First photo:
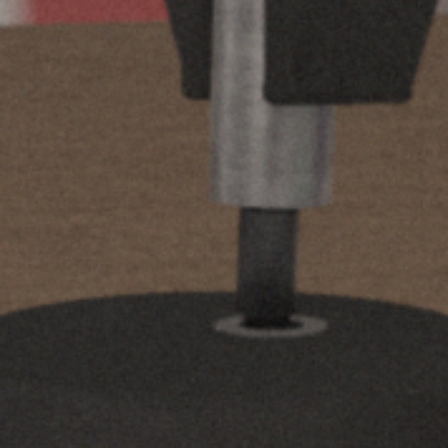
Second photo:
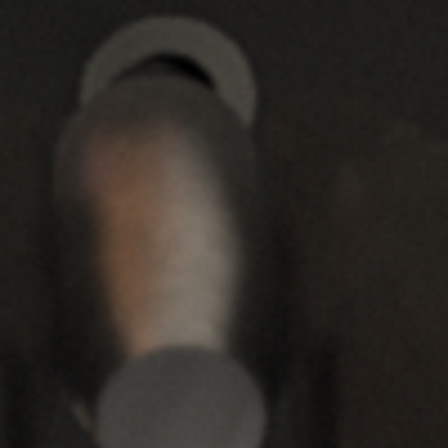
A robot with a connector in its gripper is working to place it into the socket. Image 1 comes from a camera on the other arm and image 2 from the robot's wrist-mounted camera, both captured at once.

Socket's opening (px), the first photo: [271, 325]
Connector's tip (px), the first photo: [265, 320]
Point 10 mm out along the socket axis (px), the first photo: [271, 214]
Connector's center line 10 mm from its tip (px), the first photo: [269, 211]
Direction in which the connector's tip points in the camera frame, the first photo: [-0.03, 0.98, 0.20]
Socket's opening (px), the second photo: [168, 98]
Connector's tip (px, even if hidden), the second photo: [148, 100]
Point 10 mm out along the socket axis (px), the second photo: [171, 166]
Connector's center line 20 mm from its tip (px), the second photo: [162, 238]
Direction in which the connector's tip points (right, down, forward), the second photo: [-0.04, -0.25, 0.97]
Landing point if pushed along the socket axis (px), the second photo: [148, 99]
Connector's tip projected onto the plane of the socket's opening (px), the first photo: [265, 322]

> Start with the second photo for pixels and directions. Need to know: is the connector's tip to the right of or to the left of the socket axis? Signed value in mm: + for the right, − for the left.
-1.2

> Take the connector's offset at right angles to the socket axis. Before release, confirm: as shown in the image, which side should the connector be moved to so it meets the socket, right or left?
Right

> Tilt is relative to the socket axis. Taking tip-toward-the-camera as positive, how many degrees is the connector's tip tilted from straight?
-2 degrees

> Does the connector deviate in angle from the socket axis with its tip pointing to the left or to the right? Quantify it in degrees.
2° left

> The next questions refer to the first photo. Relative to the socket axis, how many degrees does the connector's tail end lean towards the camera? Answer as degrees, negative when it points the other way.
1
